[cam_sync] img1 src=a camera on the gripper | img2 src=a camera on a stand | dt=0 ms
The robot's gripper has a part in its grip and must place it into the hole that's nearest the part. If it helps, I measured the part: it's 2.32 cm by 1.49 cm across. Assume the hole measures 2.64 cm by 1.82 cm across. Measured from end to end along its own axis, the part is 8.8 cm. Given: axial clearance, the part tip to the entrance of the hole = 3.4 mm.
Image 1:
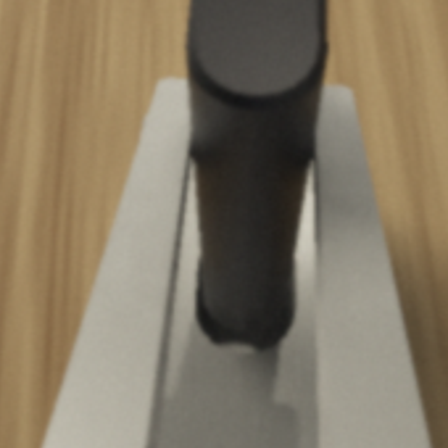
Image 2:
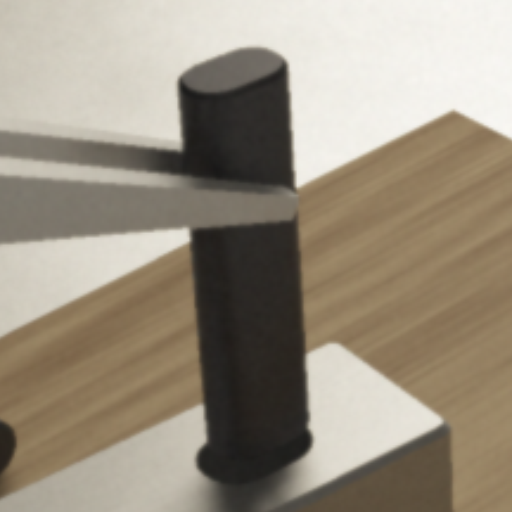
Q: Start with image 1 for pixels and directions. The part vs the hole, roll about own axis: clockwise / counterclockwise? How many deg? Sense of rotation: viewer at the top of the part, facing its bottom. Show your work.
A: Across its bottom, its midline runs from (211, 272) to (281, 275)
Matched to the hole, that would run from (211, 272) to (281, 275)
So it's rolled about 0°
Answer: 0°
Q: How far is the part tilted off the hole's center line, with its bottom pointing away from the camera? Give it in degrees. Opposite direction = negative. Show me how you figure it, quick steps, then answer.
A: Bottom at (246, 274)
50 mm back along its center line: (251, 161)
If it were straight, that would be at (251, 160)
The difference has a component of 0.3 px towards the camera
At about 6.42 px/mm, that's 0.3 / 6.42 = 0.0 mm
Its top leans asin(0.0 / 50) = 0° that way
Answer: 0
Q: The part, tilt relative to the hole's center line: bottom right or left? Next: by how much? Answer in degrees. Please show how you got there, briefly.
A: Bottom at (246, 274)
50 mm back along its center line: (251, 161)
If it were straight, that would be at (251, 160)
The difference has a component of 0.1 px right
At about 7.37 px/mm, that's 0.1 / 7.37 = 0.0 mm
Its top leans asin(0.0 / 50) = 0° that way
Answer: 0°
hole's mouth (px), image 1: (246, 286)
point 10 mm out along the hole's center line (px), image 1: (247, 269)
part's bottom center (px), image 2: (258, 434)
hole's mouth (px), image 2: (254, 449)
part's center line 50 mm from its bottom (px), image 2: (244, 233)
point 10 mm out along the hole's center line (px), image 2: (252, 411)
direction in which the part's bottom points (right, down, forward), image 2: [0.01, 0.85, 0.53]
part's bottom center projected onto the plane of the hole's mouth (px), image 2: (259, 447)
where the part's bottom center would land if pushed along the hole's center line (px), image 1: (246, 280)
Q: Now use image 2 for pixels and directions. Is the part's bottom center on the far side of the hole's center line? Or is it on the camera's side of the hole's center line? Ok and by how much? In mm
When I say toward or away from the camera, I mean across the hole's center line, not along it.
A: far side, 0.7 mm
